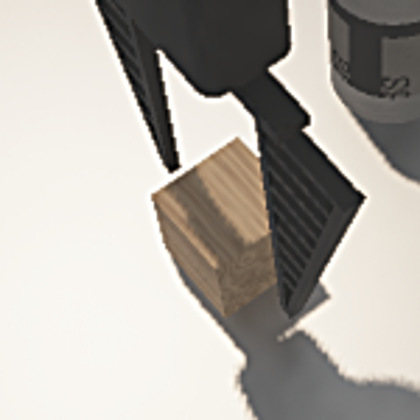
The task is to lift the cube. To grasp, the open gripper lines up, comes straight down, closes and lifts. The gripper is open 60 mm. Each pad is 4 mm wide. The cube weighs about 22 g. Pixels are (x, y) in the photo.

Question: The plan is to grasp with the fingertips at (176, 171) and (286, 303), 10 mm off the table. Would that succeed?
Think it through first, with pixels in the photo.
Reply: Way in: clear.
The fingers overlap it by 23 mm from their tips.
Width at the pads: 32 mm
Once gripped, the pads press on it head-on.
Weight: about 22 g
Center of mass: (231, 227), 1 mm horizontally from the middle of where it's gripped
The pads can hold that.
Answer: Yes.
